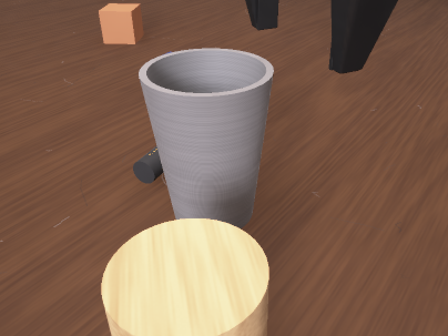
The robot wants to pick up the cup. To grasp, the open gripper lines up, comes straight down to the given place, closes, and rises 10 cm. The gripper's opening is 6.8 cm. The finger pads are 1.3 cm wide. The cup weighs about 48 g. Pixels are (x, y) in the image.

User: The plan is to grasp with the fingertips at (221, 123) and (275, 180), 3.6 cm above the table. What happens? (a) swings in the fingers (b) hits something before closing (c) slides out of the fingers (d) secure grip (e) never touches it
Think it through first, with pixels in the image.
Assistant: Way in: clear.
The fingers overlap it by 4.9 cm from their tips.
Width at the pads: 5.5 cm
Once gripped, the pads press on it about 5° from head-on.
Weight: about 48 g
Center of mass: (211, 149), 2.1 cm horizontally from the middle of where it's gripped
The pads can hold that.
Answer: d
